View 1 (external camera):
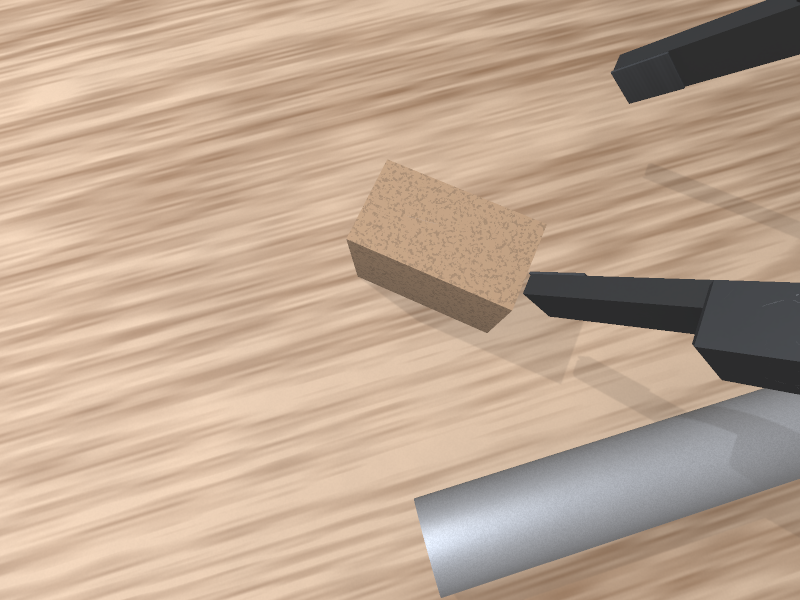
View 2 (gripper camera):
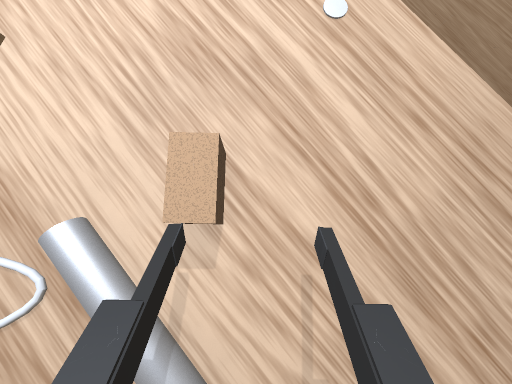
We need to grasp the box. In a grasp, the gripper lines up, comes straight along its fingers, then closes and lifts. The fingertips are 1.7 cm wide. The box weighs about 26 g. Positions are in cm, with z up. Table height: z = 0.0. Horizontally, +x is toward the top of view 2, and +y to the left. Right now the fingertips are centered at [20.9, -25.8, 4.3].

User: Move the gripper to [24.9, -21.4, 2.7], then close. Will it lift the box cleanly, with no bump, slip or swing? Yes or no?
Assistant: Yes
